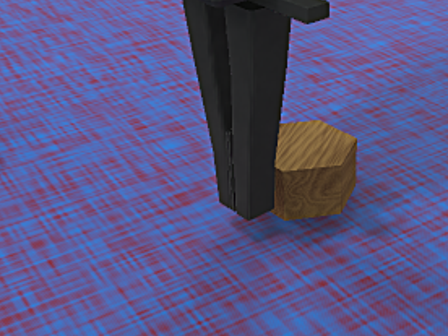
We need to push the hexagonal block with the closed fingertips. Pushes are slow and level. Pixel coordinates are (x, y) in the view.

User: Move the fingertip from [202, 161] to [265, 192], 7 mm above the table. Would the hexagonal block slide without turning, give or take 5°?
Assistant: No.
